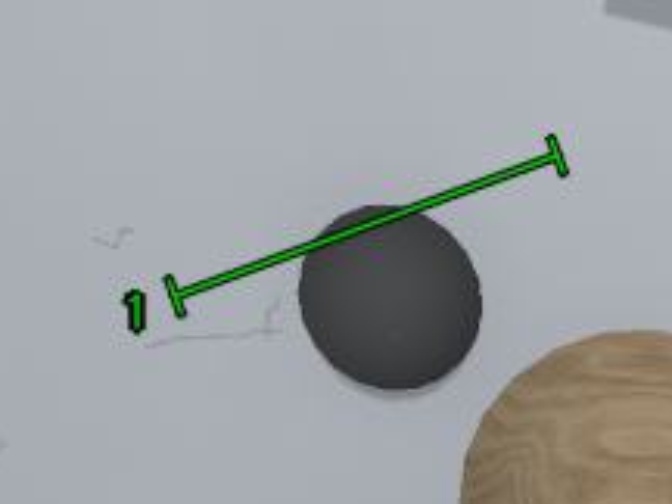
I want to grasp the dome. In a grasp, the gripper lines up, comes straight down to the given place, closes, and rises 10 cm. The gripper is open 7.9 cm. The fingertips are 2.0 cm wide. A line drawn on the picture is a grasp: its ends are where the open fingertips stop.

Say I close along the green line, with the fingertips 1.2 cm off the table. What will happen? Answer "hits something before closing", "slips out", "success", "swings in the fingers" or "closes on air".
slips out
